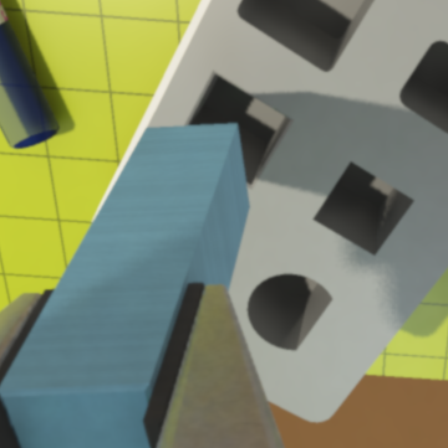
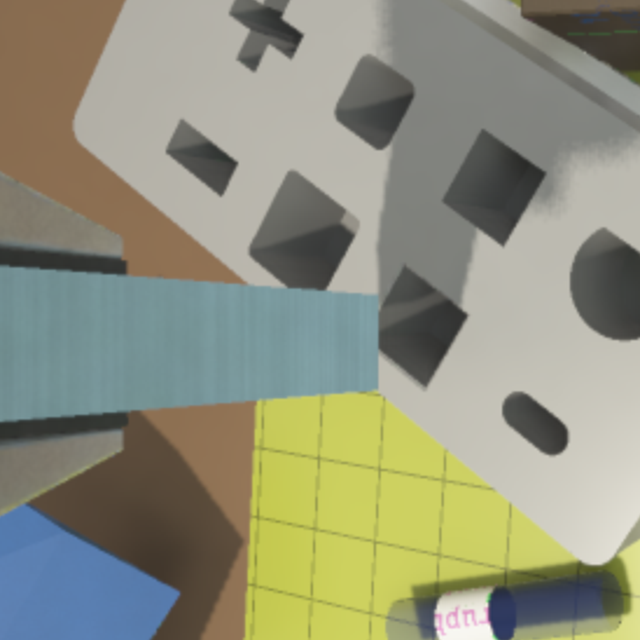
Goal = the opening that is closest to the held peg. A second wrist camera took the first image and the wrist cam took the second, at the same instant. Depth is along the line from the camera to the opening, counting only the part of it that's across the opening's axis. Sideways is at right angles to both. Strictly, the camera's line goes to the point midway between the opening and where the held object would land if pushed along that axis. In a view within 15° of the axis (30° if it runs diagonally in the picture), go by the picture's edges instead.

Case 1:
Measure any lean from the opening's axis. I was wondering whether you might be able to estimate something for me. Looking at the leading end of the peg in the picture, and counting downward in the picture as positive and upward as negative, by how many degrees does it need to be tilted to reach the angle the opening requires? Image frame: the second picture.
-3°

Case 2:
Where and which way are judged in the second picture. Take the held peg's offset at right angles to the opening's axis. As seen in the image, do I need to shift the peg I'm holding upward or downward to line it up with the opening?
upward

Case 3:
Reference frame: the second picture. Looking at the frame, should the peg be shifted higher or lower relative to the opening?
Higher

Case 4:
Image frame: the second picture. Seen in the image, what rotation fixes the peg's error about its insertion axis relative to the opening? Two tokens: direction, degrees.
clockwise 35

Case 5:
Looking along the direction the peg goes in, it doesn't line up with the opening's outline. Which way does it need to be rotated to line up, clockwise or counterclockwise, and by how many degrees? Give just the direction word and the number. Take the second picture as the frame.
clockwise 35

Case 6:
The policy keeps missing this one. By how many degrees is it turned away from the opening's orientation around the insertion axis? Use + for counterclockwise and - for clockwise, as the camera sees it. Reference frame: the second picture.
35°

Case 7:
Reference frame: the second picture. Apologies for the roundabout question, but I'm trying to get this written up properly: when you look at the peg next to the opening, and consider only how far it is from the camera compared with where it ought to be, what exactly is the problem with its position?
It's too far from the camera

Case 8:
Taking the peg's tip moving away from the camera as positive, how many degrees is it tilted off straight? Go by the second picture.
2°
